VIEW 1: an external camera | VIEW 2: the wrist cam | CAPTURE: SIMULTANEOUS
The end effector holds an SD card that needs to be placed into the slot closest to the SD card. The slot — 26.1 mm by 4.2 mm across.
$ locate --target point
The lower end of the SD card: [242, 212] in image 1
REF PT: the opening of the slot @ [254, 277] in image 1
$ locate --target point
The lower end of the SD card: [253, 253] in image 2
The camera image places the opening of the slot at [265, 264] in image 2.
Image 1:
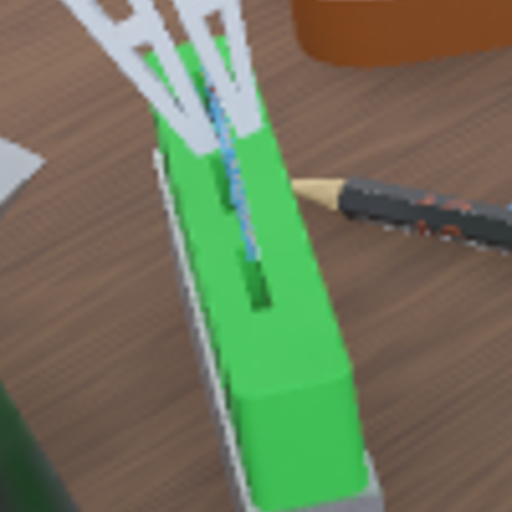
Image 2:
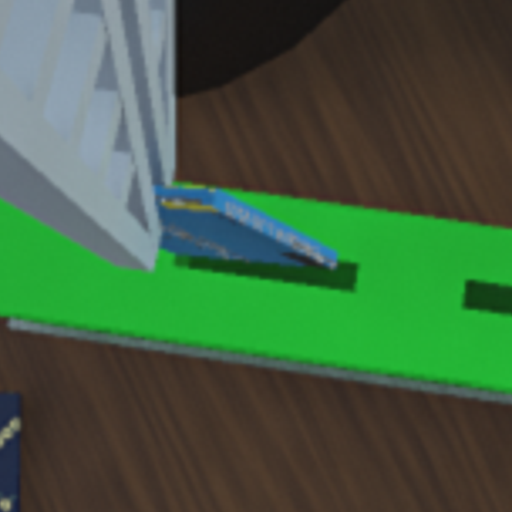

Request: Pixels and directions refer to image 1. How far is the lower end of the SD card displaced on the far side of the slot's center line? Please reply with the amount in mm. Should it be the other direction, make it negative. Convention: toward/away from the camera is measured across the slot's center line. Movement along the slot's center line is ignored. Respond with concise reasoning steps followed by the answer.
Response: Leading end at [242, 212], slot at [254, 277]
Gap along the axis ≈ 14.6 mm
Pushed straight in, it lands at [254, 277]
Its miss has a component of 0.0 px further from the camera
Scale that way ≈ 2.51 px/mm
Offset = 0.0 / 2.51 = 0.0 mm
Answer: 0.0

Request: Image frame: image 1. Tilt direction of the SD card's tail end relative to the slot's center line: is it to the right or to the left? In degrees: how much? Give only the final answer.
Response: 2° left

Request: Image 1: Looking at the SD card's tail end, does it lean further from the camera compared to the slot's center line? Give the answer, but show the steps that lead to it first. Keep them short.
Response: If it were straight, the SD card would be seen about 62° from end-on
It's seen about 41° from end-on
Its tail end leans 62 - 41 = 21° nearer to the camera, so its leading end points further from the camera
Answer: No

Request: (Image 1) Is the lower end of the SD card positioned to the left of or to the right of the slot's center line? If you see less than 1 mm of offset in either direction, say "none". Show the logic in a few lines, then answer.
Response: Leading end at [242, 212], slot at [254, 277]
Gap along the axis ≈ 14.6 mm
Pushed straight in, it lands at [254, 277]
Its miss has a component of 0.0 px to the left
Scale that way ≈ 5.15 px/mm
Offset = 0.0 / 5.15 = 0.0 mm
Answer: none
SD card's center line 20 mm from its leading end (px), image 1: [226, 145]
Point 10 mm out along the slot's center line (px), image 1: [246, 233]
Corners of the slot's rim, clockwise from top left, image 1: [234, 249], [255, 244], [274, 307], [253, 312]
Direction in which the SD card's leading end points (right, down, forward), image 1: [0.14, 0.67, 0.73]
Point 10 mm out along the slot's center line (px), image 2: [257, 257]
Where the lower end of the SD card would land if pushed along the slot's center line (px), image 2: [265, 264]

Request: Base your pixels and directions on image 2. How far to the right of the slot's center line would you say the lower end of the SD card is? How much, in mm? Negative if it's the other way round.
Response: 0.0
